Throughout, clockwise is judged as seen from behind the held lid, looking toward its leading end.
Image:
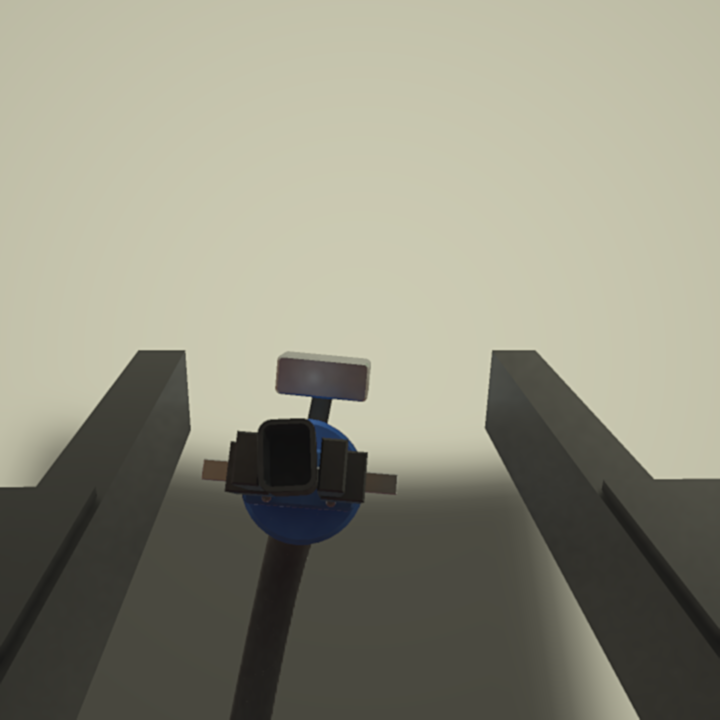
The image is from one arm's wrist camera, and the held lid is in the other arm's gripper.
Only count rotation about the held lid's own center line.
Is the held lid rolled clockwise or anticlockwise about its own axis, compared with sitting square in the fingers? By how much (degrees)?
7° clockwise
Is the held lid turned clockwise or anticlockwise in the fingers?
Clockwise
